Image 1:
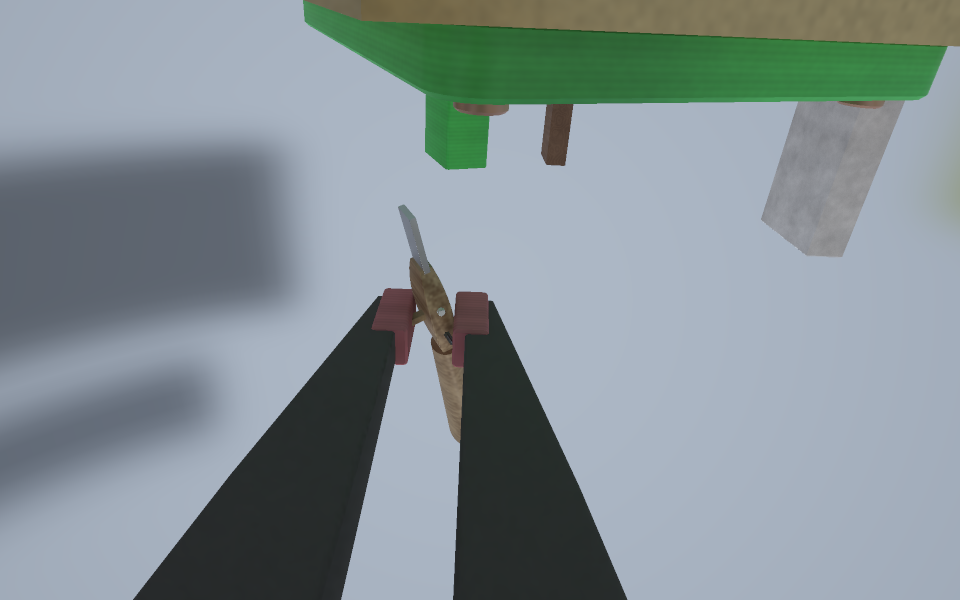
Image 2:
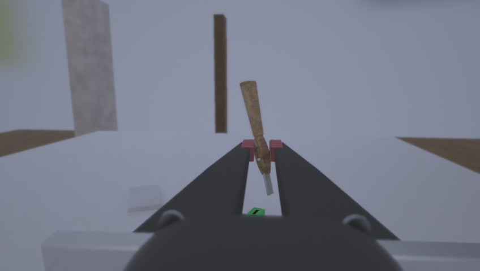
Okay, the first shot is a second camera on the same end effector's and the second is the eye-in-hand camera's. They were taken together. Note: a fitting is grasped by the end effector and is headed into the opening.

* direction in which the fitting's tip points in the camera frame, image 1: [-0.15, -0.74, -0.66]
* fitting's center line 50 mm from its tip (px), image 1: [456, 388]
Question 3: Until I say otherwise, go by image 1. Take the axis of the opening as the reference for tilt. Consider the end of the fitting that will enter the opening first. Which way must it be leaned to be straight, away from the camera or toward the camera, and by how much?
Away from the camera, 12°
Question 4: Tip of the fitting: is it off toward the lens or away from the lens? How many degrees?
Toward the lens, 12°
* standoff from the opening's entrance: 10.4 mm
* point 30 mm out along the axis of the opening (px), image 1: [448, 311]
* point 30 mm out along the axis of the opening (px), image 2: [256, 161]
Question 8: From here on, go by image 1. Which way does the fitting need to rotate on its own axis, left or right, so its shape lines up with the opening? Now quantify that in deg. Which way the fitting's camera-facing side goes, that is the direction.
left, 4 degrees
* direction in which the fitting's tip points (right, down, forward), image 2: [0.19, 0.98, -0.06]
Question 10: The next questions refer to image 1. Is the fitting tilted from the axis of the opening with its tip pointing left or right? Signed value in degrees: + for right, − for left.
-13
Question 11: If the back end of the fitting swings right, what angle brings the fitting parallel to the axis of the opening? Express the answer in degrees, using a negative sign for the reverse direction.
-13
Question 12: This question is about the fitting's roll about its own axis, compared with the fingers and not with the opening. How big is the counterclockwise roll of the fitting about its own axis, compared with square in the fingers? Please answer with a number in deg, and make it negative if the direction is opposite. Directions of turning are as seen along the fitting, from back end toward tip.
-28
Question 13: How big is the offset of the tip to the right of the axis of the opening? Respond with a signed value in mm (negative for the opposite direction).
-8.2
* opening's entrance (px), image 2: [255, 212]
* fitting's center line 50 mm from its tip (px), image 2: [253, 109]
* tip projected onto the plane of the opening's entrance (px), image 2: [270, 211]
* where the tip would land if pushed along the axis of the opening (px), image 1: [406, 154]
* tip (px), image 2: [270, 194]
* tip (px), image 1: [406, 211]
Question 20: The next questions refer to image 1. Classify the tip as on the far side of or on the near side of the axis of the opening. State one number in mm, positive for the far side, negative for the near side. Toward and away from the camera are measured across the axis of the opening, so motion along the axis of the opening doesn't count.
1.8
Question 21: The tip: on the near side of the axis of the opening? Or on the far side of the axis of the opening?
far side
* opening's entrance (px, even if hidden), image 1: [454, 159]
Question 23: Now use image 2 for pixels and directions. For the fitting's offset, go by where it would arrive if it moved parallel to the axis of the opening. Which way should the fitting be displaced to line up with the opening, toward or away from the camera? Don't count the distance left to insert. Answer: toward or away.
toward
